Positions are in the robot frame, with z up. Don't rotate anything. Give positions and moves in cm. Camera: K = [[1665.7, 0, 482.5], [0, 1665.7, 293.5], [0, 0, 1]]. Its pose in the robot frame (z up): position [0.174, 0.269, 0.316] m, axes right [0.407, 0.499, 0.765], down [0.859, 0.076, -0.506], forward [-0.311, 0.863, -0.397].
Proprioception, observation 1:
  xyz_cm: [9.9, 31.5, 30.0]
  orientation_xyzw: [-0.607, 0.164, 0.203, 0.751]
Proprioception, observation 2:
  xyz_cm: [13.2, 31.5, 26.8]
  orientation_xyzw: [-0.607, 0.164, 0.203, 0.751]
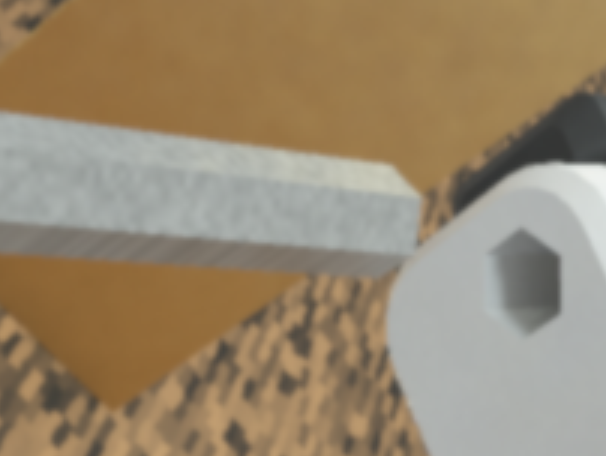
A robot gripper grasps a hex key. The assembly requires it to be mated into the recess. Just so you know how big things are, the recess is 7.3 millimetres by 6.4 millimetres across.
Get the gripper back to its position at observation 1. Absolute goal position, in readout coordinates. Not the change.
[9.9, 31.5, 30.0]

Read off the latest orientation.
[-0.607, 0.164, 0.203, 0.751]
